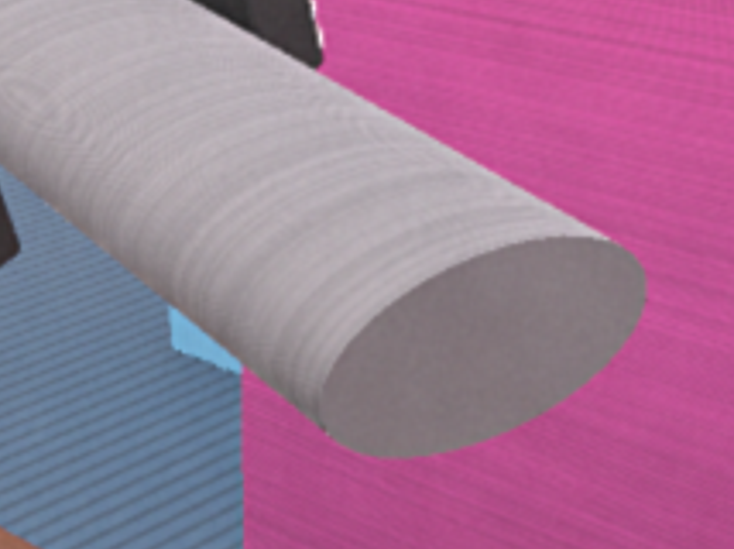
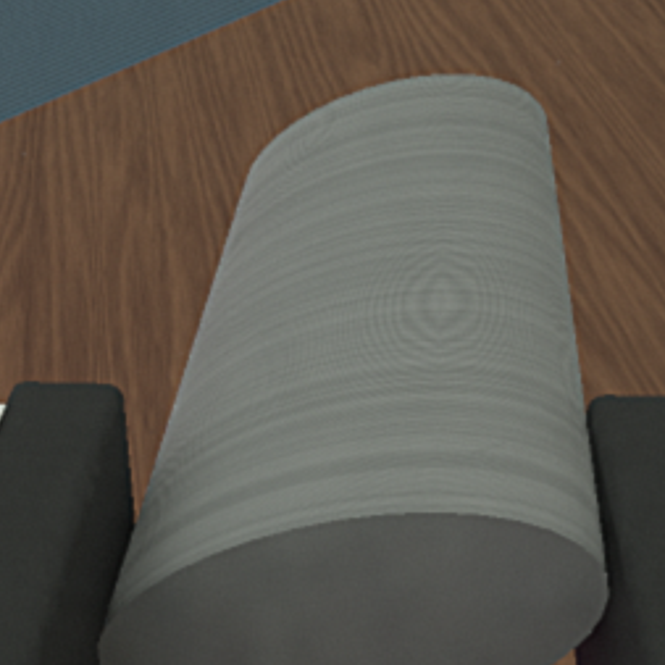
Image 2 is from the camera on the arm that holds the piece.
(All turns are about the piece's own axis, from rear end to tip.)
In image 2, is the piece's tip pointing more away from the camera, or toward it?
away
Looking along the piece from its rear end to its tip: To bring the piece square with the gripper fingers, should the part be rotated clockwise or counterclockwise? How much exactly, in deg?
20° clockwise
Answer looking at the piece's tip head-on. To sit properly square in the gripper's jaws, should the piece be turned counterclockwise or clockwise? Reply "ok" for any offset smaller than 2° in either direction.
counterclockwise
